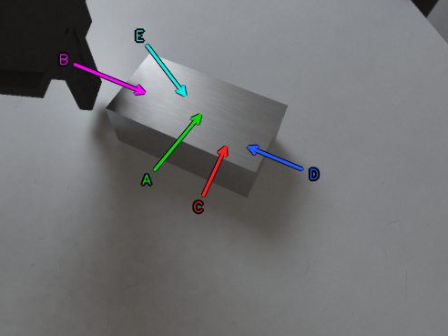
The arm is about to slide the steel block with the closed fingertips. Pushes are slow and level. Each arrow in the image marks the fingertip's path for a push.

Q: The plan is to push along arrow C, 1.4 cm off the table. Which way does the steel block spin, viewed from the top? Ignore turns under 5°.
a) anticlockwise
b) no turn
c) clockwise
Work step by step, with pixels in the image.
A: The push goes from (203, 195) to (225, 147).
In the image, it goes mostly up.
The center of mass is at (197, 123).
The push's line passes right of the center of mass.
Pushing up, right of the center of mass, turns it counterclockwise.
Answer: a
